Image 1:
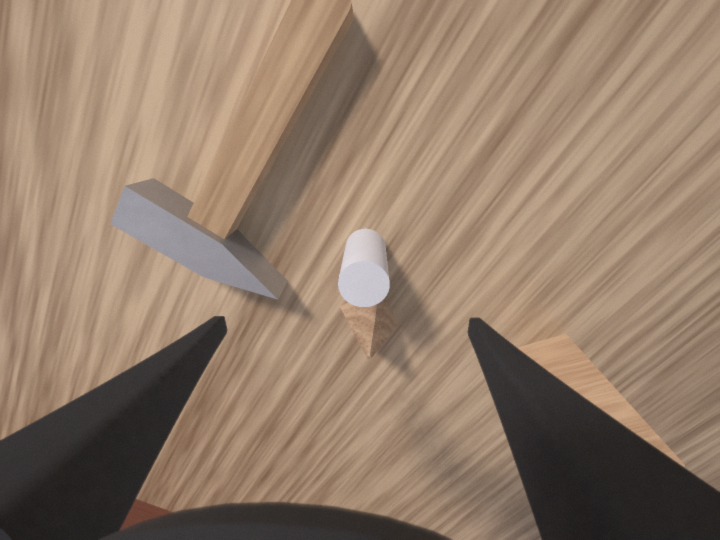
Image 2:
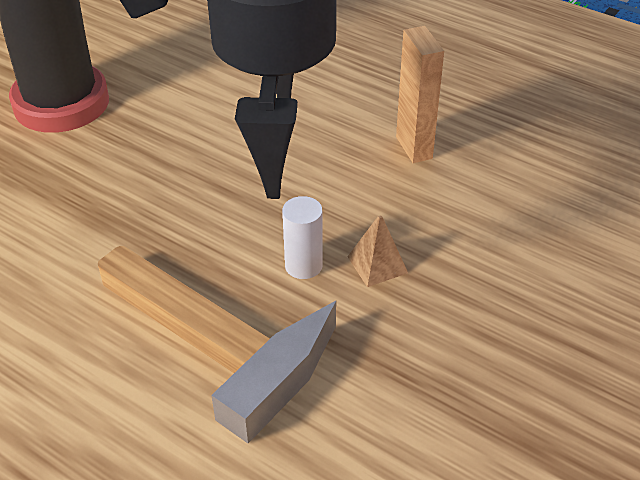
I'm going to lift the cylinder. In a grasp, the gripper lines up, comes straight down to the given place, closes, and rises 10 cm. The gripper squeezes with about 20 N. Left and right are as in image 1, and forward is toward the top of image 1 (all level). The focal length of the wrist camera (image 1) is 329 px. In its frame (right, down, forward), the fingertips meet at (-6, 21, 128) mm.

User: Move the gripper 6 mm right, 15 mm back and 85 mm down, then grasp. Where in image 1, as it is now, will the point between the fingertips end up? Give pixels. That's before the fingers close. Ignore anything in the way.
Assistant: (365, 268)

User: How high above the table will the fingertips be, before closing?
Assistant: 37 mm

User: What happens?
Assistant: It's held firmly, and lifts cleanly.
